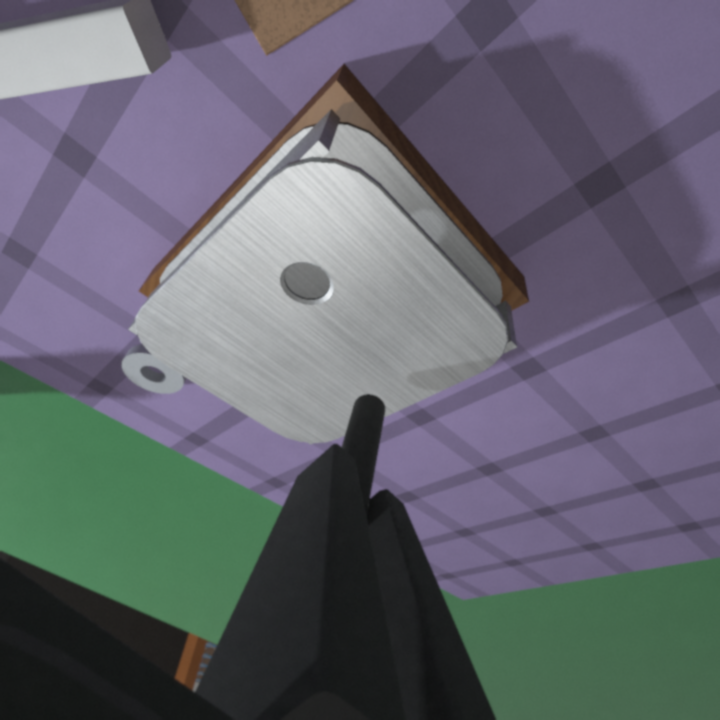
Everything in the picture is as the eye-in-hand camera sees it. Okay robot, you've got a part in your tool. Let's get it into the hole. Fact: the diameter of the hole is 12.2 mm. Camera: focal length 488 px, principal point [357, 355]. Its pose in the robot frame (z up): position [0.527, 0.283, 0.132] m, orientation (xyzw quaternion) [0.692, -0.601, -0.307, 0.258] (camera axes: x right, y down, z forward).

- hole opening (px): [306, 284]
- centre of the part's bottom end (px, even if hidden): [369, 406]
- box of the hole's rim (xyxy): [283, 265, 329, 302]
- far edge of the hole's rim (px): [304, 301]
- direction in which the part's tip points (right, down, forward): [0.14, -0.43, 0.89]
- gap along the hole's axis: 9.0 mm
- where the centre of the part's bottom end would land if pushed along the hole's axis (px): [372, 383]
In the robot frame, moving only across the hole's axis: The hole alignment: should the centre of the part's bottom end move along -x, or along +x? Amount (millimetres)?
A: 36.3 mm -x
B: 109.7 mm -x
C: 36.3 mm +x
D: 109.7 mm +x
C
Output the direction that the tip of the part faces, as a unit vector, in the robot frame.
[-0.35, -0.07, -0.93]
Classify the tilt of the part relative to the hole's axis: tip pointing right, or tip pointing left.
right
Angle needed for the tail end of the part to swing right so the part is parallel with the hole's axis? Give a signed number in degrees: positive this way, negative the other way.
5.3
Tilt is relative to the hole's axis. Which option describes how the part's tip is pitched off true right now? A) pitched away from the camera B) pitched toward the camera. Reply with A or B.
A
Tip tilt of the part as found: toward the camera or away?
As found, the tip is tilted 20.3° away from the camera.
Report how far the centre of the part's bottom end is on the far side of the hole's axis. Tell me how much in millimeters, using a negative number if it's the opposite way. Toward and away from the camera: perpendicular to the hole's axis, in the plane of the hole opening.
34.8
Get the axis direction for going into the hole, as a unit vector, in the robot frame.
[0.00, 0.00, -1.00]
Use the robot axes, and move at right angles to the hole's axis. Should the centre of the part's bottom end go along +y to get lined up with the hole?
yes
